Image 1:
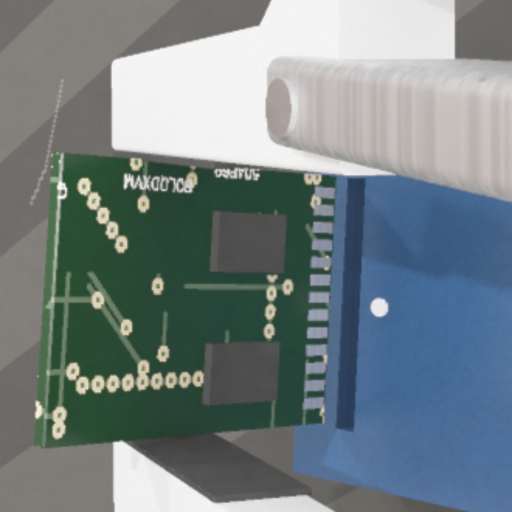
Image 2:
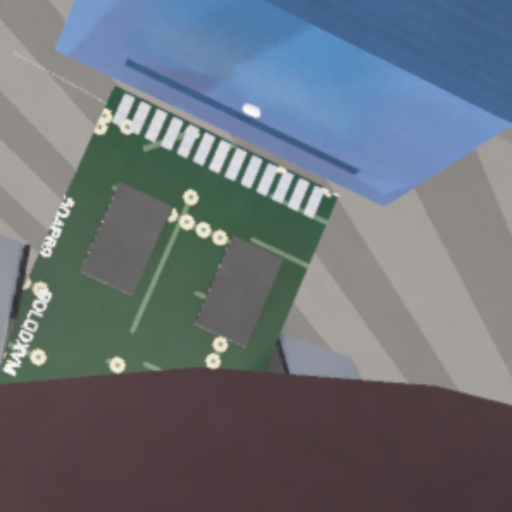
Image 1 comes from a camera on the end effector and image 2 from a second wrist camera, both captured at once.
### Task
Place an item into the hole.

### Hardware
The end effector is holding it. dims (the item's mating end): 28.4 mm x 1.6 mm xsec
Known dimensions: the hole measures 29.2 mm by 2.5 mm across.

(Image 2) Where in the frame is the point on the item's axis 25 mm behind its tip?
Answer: x=140, y=340
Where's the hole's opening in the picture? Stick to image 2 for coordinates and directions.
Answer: x=243, y=118
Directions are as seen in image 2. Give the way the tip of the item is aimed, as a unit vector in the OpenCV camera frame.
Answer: [0.38, -0.91, 0.13]
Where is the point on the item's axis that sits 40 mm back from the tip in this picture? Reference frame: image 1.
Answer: x=70, y=298
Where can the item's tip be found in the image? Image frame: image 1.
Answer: x=325, y=298
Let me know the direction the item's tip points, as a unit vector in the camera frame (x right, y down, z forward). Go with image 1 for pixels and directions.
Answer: [0.76, 0.08, 0.65]
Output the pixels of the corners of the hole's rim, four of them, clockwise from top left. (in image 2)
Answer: x=127, y=58, x=361, y=170, x=354, y=175, x=124, y=64
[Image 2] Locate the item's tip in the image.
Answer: x=227, y=141
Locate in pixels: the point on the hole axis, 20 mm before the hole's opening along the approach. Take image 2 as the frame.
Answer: x=177, y=276
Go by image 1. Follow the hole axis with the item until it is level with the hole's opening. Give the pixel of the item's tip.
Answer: x=339, y=298
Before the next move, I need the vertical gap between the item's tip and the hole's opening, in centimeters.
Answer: 0.28 cm
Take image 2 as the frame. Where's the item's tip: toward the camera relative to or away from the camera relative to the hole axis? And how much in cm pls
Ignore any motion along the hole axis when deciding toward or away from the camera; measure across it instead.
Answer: away, 0.15 cm
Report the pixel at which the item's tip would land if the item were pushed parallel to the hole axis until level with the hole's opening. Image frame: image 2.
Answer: x=236, y=119
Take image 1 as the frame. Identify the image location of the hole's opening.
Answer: x=350, y=303
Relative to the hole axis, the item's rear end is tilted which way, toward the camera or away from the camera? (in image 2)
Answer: away
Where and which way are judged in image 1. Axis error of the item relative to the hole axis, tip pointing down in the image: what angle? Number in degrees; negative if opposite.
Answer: 1
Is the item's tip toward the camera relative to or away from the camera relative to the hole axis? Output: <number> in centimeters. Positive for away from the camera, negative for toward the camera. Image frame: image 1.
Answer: 0.15
